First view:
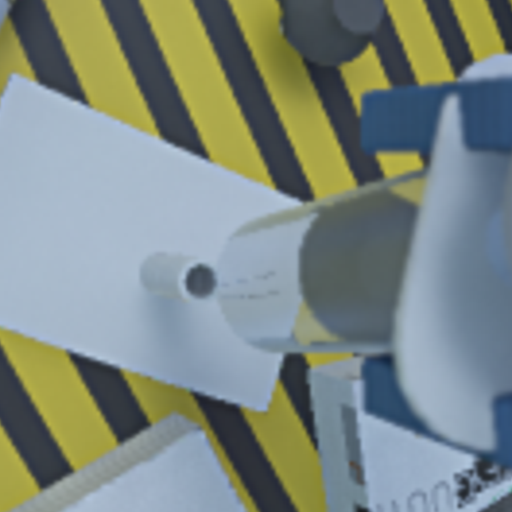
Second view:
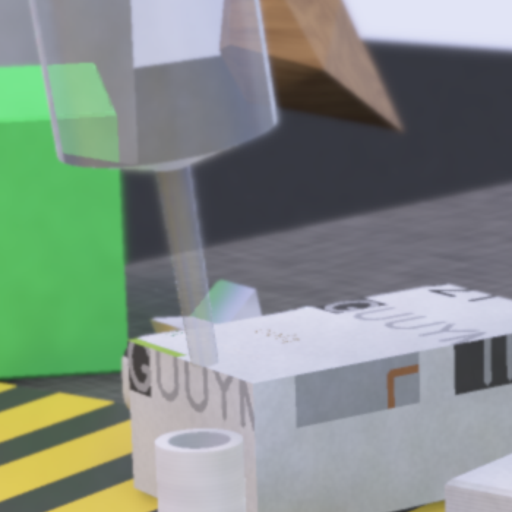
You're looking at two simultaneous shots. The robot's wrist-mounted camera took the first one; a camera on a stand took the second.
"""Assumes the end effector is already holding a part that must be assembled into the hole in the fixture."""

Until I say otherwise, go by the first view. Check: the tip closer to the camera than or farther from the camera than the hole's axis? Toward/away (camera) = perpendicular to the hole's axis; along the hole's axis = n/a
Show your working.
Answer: The first view: tip at [221, 291], hole at [200, 281]
The second view: tip at [205, 362], hole at [199, 440]
Let g be the gap along the axis, d the offset away from the first view's camera, and s the offset downward in the first view
s ≈ 1.2 mm
In the first view it looks 4.1 mm out along the axis: 0.39 g + 0.92 d - 0.01 s = 4.1
In the second view it looks 7.9 mm out along the axis: 0.96 g + 0.26 d + 0.05 s = 7.9
Solving: g = 7.9 mm, d = 1.1 mm
=> farther

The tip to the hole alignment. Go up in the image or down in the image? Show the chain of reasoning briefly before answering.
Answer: Tip at [221, 291], hole at [200, 281]
Gap along the axis ≈ 7.8 mm
Pushed straight in, it lands at [205, 288]
Its miss has a component of 6.3 px down in the image
Scale that way ≈ 5.23 px/mm
Offset = 6.3 / 5.23 = 1.2 mm
=> up

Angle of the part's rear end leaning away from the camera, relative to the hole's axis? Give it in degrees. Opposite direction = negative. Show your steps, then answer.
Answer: Tip at [221, 291]
50 mm back along its center line: [363, 270]
If it were straight, that would be at [368, 319]
The difference has a component of 11.7 px closer to the camera
At about 6.13 px/mm, that's 11.7 / 6.13 = 1.9 mm
Its rear end leans asin(1.9 / 50) = 2° that way, so its tip points farther from the camera
=> -2
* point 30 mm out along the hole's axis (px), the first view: [271, 294]
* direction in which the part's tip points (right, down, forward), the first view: [-0.57, 0.18, 0.80]
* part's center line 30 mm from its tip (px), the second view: [157, 79]
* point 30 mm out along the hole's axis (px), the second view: [187, 152]
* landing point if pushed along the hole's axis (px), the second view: [208, 436]
